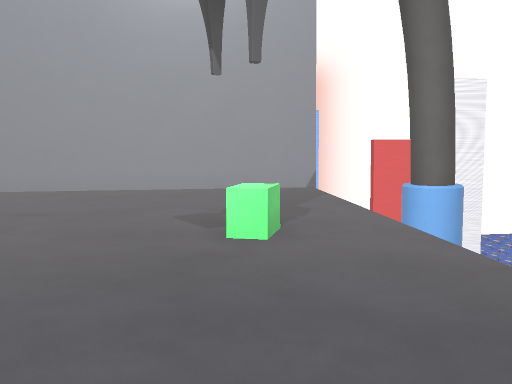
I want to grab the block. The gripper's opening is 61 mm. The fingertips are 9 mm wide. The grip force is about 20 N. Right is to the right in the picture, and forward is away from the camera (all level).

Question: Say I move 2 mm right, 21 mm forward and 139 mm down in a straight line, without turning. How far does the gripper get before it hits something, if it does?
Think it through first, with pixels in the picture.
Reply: Path of the gripper's tip: [234, 69] to [239, 226]
Height above the table: 144 mm to 5 mm
After 103 mm, a finger hits the block at [259, 189].
Answer: About 103 mm
